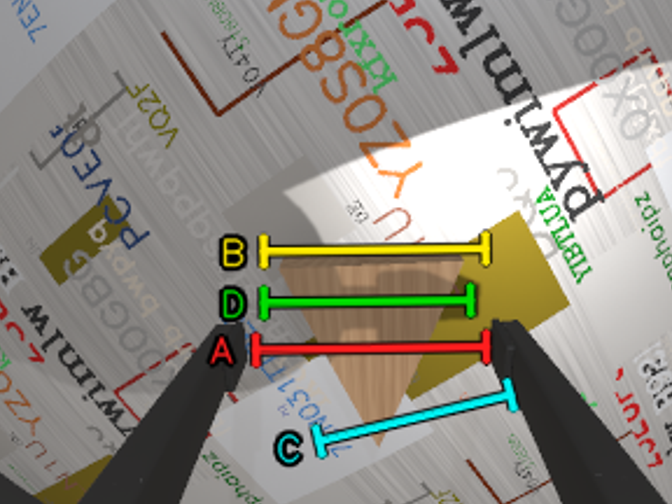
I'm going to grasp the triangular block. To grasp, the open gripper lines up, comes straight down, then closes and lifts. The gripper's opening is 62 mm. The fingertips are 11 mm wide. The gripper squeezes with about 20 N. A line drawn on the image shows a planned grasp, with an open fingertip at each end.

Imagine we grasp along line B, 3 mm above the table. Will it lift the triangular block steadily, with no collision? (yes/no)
yes
